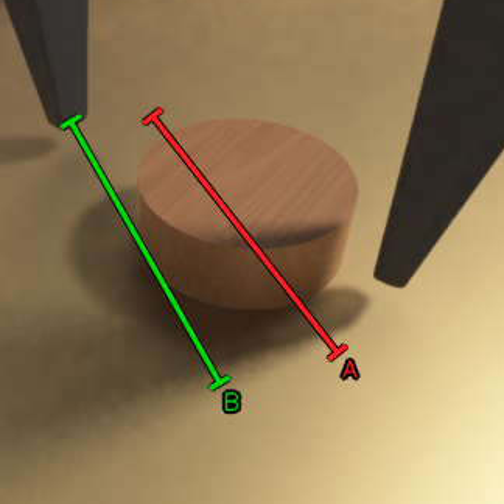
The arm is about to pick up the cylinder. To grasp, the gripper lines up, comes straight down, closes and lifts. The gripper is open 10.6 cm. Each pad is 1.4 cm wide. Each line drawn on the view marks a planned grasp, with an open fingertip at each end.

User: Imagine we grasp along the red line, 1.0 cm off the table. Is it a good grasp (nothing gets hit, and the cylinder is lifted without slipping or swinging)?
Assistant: Yes.
